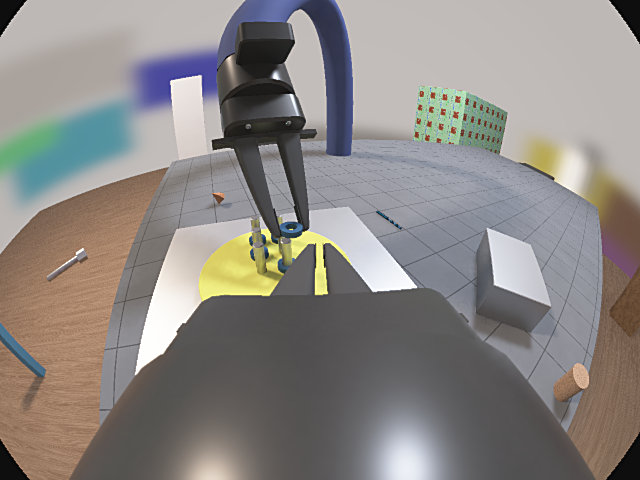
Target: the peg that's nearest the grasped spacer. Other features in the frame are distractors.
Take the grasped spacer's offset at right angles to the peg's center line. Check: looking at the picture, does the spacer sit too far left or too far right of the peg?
Too far right
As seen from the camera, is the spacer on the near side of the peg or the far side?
near
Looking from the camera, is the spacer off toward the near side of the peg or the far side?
Near side
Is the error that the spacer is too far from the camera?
No
